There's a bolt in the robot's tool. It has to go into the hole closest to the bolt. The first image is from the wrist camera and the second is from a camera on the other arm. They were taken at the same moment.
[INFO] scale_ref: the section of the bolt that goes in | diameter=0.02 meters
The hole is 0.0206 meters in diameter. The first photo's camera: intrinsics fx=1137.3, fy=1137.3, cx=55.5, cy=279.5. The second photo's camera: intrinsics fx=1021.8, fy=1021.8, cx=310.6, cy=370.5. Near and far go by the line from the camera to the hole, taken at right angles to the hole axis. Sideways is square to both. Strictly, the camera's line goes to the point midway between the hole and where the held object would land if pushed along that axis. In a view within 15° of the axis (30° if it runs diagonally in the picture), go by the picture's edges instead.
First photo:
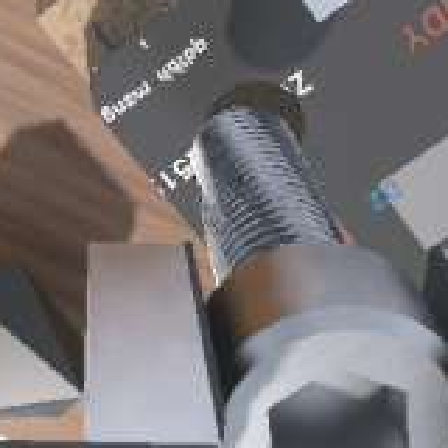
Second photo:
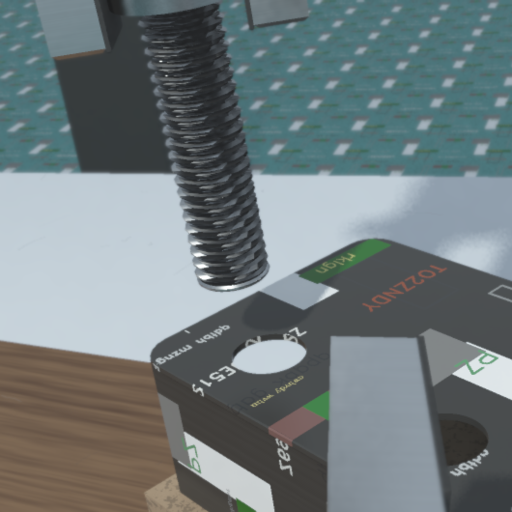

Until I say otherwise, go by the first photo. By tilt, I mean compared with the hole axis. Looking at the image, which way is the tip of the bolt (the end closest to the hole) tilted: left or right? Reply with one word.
right

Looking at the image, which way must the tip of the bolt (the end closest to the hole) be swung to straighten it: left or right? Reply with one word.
left

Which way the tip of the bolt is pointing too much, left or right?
It points too much to the right.

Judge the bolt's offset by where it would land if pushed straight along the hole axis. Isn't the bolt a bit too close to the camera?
Yes

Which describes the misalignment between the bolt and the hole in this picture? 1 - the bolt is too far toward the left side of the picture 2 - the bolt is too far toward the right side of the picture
1

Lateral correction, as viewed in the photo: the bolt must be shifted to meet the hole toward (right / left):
Right

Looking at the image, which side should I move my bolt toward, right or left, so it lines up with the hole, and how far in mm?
Right, 4.1 mm
